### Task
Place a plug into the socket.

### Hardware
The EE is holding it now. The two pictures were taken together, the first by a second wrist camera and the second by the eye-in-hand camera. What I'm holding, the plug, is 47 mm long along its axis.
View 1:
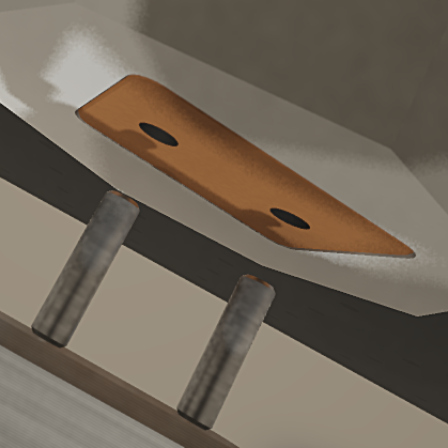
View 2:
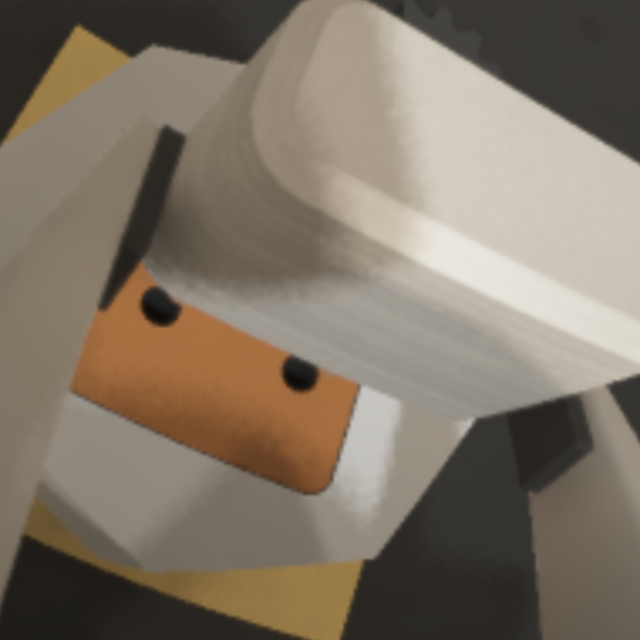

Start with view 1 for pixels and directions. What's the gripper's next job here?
It's lined up and straight, so push it straight in.
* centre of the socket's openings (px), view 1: (225, 177)
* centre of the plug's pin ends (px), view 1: (193, 240)
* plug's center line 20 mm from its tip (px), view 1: (109, 403)
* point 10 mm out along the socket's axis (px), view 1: (186, 253)
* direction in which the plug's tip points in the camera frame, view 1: [0.48, -0.84, 0.23]
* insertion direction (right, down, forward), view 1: [0.49, -0.84, 0.23]
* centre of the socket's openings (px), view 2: (231, 341)
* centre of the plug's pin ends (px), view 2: (258, 325)
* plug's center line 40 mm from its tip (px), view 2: (472, 211)
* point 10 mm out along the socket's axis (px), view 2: (265, 325)
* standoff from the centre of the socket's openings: 8.3 mm
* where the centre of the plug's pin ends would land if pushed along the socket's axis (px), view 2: (231, 338)
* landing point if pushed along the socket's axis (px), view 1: (225, 178)

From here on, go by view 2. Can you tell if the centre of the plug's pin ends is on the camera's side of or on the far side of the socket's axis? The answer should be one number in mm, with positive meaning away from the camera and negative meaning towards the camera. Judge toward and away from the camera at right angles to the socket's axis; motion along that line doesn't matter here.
+0.1
